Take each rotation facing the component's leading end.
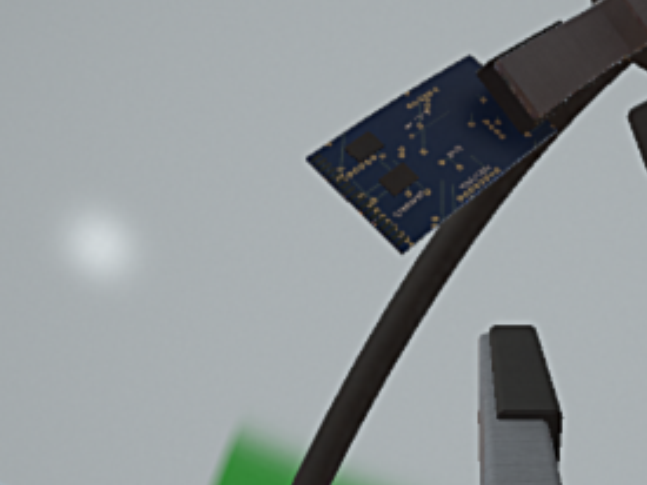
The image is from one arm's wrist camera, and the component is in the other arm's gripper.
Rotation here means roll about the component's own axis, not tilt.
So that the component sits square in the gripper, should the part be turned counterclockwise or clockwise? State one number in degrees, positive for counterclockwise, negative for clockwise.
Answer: -18
